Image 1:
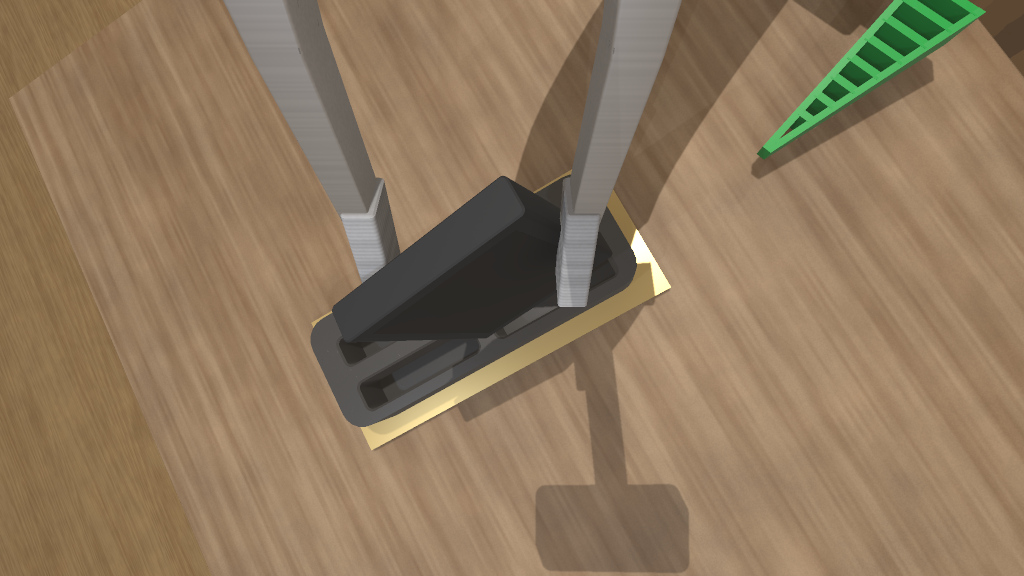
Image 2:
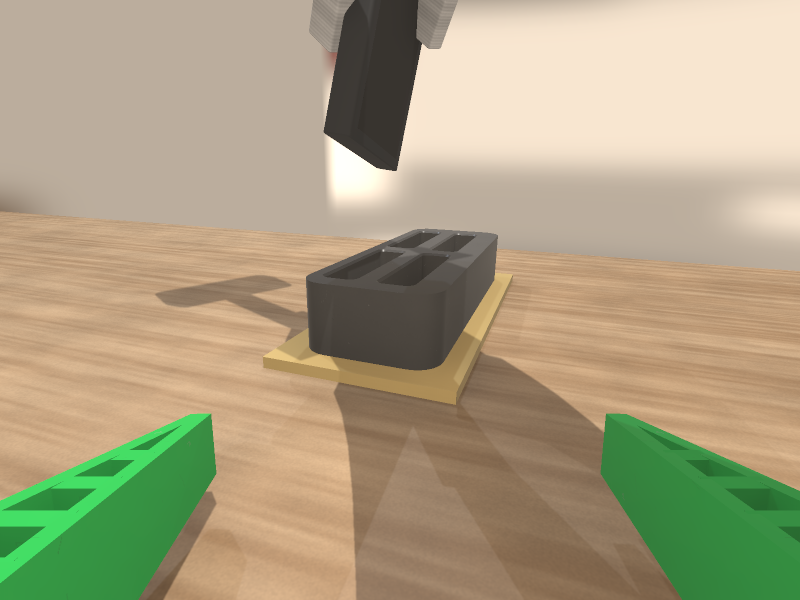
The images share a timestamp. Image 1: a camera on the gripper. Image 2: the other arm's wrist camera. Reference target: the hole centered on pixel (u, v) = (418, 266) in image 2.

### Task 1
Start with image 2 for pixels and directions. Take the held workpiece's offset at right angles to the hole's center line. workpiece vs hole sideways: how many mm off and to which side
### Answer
25.4 mm, left
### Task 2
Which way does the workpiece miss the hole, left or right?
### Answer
left
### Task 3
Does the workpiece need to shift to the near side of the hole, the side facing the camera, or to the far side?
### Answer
near
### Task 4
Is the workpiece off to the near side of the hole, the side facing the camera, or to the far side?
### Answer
far
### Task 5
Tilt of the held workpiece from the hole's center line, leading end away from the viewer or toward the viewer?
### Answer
Toward
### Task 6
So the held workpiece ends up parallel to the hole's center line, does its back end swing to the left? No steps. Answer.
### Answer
Yes
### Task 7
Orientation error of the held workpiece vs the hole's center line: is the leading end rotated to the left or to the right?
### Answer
Left
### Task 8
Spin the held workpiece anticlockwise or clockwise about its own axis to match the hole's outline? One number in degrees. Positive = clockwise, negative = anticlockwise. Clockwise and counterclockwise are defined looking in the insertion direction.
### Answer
+2
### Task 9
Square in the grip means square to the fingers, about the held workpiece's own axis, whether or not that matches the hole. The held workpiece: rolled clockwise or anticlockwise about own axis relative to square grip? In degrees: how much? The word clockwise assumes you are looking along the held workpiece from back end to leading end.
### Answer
30 degrees anticlockwise
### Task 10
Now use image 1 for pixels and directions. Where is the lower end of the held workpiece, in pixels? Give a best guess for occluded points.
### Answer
(539, 286)
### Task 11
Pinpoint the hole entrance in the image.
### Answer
(526, 248)
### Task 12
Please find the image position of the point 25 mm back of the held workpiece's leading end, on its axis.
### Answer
(512, 281)
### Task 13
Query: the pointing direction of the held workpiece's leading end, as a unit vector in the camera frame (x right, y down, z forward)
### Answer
[0.42, 0.06, 0.90]
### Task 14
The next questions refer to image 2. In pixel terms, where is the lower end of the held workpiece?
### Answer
(365, 154)
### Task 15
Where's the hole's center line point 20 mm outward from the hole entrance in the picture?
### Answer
(419, 224)
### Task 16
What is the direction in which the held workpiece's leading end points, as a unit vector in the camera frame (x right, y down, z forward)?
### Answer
[-0.20, 0.97, 0.12]
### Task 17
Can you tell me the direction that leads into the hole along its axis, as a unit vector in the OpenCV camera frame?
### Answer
[-0.02, 0.95, 0.30]
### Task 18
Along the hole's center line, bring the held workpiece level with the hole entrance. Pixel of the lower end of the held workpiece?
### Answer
(365, 262)
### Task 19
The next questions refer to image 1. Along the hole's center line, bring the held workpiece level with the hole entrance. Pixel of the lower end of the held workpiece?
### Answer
(553, 295)
